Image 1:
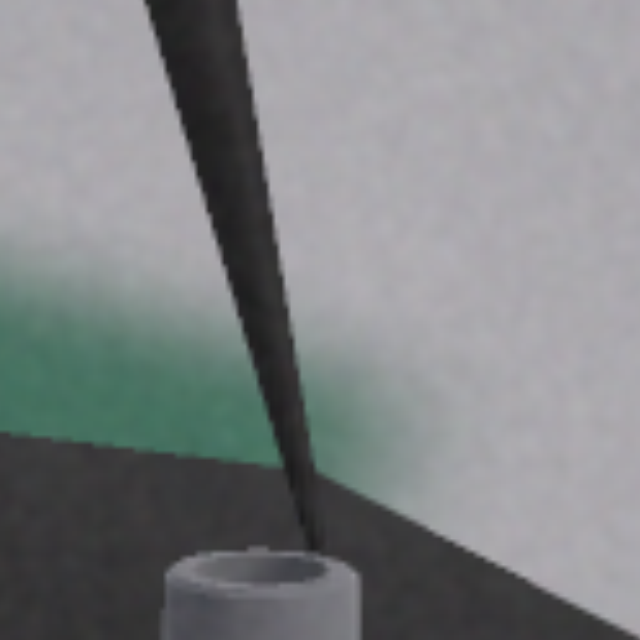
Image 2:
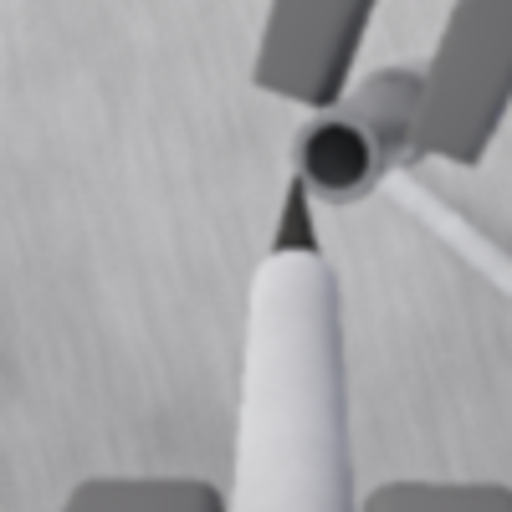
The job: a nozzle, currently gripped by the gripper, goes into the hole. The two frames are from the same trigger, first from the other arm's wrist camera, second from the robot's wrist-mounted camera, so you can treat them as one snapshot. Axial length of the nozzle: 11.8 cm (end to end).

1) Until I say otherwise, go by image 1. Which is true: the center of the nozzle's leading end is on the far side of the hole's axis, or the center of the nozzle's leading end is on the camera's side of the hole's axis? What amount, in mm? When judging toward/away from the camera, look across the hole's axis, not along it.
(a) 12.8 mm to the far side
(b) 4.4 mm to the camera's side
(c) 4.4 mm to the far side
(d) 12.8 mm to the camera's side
c
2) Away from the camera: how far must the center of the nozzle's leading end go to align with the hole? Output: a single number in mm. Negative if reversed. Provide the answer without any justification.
-4.4
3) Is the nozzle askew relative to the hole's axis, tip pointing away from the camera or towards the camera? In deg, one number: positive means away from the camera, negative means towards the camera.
-1.6
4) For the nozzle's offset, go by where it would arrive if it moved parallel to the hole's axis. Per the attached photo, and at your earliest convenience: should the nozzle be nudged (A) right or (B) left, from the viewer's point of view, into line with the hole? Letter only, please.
B
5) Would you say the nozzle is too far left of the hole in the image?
No
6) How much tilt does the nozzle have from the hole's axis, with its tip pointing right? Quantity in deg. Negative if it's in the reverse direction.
13.7
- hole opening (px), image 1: (261, 568)
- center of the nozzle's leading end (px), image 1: (318, 548)
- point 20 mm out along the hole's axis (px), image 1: (264, 217)
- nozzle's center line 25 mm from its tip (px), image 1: (223, 138)
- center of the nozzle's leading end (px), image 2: (296, 180)
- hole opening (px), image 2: (336, 156)
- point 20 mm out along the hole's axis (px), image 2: (299, 182)
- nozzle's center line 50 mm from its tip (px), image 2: (295, 328)
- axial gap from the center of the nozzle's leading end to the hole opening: 0.3 mm
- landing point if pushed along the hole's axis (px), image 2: (297, 180)
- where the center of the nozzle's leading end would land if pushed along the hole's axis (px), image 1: (318, 553)
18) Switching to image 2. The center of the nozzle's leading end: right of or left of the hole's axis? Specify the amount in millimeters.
left, 4.7 mm
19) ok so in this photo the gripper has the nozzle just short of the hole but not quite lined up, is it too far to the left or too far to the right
too far to the left
